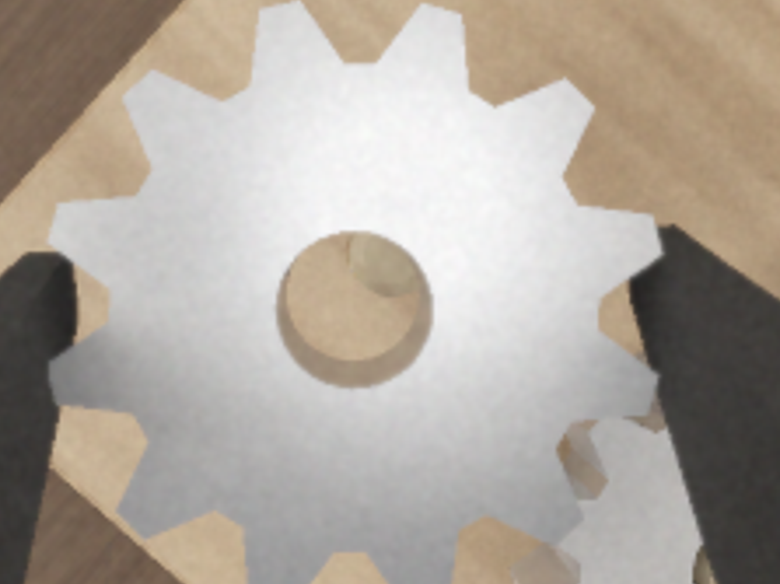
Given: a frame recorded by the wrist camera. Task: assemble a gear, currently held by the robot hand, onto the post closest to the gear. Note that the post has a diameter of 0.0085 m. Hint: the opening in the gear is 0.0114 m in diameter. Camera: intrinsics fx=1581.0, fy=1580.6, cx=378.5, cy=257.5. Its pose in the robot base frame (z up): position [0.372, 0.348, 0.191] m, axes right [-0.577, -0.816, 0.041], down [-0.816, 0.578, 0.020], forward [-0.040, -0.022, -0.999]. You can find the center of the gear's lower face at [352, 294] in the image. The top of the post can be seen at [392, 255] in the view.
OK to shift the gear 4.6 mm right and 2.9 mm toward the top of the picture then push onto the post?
Yes. It's already straight, so go ahead.

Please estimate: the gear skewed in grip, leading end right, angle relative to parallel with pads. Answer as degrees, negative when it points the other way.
0

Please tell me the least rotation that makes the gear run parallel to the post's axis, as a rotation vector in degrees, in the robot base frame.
[1, 0, 0]

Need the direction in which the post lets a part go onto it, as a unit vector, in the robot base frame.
[0.00, 0.00, -1.00]

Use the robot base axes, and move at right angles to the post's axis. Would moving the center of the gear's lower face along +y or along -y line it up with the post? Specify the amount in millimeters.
5.4 mm -y

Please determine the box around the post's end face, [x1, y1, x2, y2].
[364, 226, 421, 284]

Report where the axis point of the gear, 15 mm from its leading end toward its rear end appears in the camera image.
[354, 303]

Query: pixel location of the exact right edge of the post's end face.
[421, 255]

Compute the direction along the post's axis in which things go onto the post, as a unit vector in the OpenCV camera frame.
[-0.04, -0.02, 1.00]

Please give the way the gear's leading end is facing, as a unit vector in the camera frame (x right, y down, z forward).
[-0.02, -0.02, 1.00]

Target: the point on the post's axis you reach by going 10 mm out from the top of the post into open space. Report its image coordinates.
[398, 257]

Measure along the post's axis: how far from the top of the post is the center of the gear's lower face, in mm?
Can't tell exactly when looking along the axis: about 12 to 29 mm. A side view would settle it.

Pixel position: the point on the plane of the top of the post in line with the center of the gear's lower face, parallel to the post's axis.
[347, 284]
